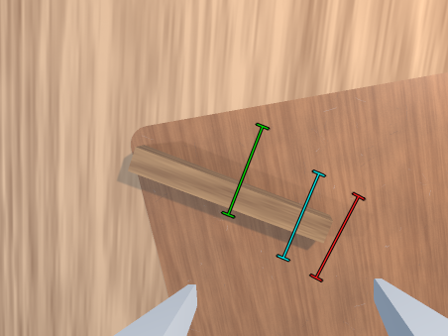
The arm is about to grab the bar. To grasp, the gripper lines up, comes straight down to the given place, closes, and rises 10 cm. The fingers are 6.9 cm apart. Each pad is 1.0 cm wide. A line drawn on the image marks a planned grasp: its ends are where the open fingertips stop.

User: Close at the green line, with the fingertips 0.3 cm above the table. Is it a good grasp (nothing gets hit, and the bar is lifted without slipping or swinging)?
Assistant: Yes.
